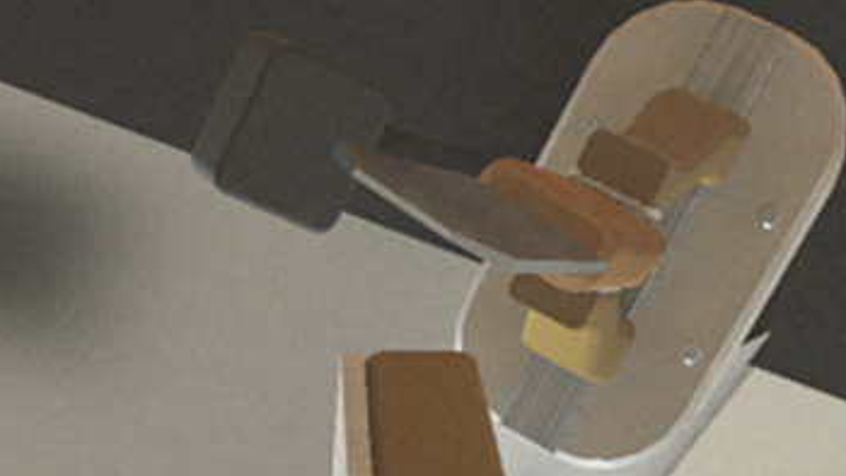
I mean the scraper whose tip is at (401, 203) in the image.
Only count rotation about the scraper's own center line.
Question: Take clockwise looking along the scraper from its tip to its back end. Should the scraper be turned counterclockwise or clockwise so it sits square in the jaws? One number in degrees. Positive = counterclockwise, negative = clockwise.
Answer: 6
